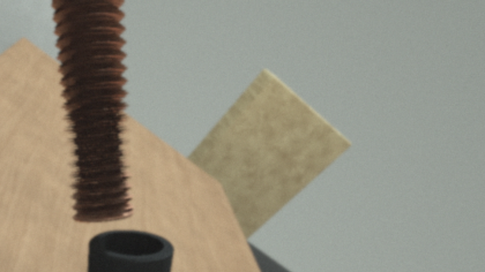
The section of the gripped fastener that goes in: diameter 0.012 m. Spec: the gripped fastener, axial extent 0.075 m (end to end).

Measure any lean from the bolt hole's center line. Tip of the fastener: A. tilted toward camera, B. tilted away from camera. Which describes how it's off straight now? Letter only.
A
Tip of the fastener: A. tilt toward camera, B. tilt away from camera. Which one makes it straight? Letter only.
B
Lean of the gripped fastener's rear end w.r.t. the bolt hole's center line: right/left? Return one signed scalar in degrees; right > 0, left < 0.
-8
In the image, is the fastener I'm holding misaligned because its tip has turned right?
Yes
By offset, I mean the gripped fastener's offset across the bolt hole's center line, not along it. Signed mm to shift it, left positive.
-5.7 mm
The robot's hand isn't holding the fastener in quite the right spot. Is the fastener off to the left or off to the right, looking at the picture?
It's off to the left.
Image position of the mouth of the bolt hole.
(131, 243)
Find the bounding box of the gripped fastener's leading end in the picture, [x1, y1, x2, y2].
[73, 212, 134, 223]
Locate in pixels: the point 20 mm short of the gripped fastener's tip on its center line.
(94, 101)
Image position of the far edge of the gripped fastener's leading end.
(105, 212)
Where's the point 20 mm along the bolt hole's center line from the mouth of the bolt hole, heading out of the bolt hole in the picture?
(142, 132)
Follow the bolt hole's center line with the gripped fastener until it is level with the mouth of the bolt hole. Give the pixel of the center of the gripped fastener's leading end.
(101, 241)
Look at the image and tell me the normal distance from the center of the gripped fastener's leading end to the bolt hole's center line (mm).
5.7
